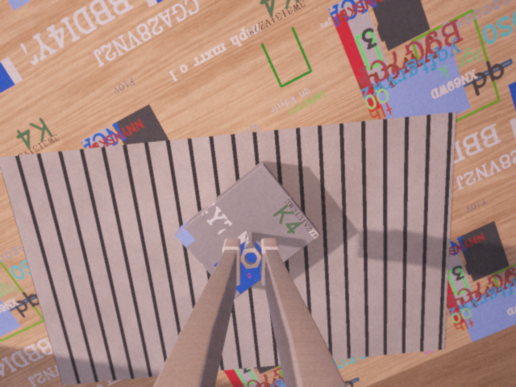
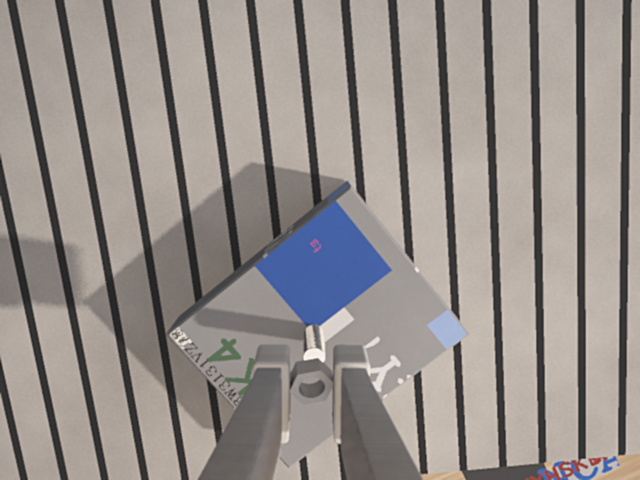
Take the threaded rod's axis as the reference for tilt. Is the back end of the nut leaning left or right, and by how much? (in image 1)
Left, 6.0°

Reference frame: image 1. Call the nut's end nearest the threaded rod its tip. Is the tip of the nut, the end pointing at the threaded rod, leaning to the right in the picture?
Yes

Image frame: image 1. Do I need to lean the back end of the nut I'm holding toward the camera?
No.

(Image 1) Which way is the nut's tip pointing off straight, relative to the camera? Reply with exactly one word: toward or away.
away

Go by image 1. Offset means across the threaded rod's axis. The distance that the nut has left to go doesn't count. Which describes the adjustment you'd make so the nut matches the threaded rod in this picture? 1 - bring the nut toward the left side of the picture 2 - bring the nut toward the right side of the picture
1

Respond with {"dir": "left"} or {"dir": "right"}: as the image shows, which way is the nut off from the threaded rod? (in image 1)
{"dir": "right"}

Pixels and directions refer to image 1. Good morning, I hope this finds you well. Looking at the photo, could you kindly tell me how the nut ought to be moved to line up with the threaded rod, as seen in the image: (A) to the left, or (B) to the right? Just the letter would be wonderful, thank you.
A
